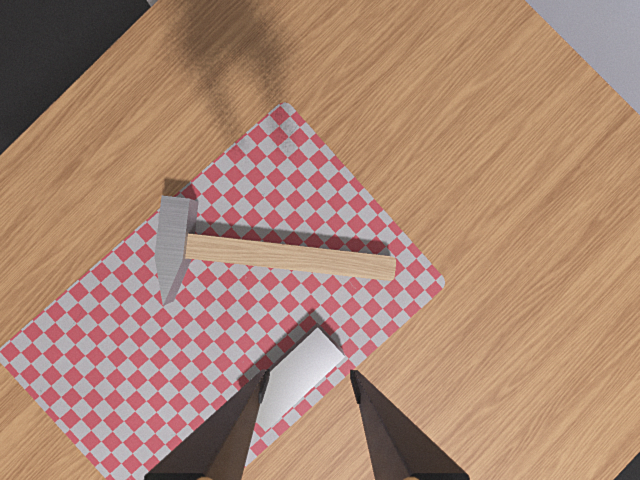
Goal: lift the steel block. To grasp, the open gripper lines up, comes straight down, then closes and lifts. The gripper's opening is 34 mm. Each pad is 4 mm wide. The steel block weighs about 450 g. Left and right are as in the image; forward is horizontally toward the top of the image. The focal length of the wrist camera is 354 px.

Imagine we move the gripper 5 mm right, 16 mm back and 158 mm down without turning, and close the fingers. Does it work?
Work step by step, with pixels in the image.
Open fingertips: (297, 324) and (336, 325)
Their height above the table: 9 mm
Way in: clear.
The fingers overlap it by 10 mm from their tips.
They meet a corner or a slope.
That's too steep for friction to hold.
Answer: No
